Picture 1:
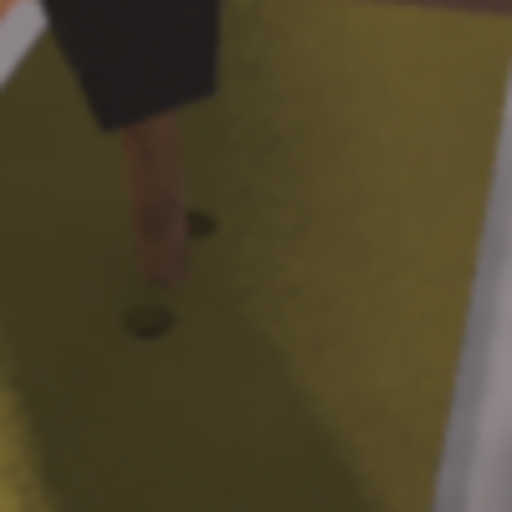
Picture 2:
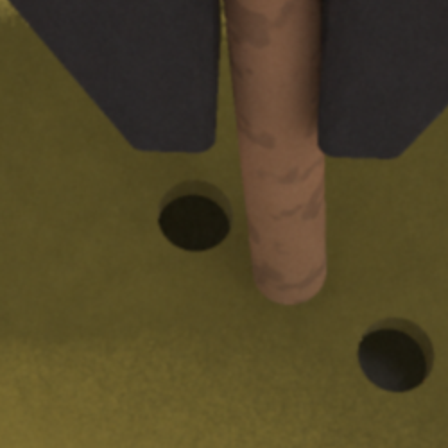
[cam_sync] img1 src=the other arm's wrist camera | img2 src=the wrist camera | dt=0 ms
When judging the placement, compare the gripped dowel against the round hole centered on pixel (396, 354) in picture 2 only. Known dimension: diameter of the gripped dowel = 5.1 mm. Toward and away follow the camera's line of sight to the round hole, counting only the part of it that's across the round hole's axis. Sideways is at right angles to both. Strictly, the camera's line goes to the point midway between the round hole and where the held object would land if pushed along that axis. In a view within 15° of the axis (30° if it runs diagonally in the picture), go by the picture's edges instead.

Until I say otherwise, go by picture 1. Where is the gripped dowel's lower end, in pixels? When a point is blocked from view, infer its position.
[164, 269]

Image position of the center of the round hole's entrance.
[192, 224]

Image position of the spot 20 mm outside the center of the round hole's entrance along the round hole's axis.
[192, 50]

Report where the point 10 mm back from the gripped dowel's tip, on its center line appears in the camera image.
[156, 193]

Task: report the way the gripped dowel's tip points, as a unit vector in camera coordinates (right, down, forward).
[0.07, 0.72, 0.69]

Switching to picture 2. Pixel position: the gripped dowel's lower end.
[289, 270]

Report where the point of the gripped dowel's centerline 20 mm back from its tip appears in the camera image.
[280, 133]

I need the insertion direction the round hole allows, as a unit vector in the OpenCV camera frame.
[-0.09, 0.36, 0.93]

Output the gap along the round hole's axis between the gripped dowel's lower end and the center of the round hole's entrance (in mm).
0.6

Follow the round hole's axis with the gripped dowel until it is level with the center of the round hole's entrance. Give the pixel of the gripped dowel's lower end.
[288, 273]

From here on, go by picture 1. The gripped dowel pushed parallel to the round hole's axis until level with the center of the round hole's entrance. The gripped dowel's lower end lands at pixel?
[164, 274]

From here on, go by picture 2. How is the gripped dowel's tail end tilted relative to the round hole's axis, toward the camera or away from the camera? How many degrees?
3 degrees away

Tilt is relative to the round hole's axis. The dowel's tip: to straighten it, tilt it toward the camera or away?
Away, by 3°.

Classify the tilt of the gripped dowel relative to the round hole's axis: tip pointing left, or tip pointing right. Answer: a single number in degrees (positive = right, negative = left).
9

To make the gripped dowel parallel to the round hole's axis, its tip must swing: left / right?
left

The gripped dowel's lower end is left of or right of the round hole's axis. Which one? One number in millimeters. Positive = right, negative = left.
-9.1

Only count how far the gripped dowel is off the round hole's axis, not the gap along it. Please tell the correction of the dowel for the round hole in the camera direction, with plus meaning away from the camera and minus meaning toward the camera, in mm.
-1.9 mm

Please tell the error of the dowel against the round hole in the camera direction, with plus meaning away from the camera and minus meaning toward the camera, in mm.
+1.9 mm
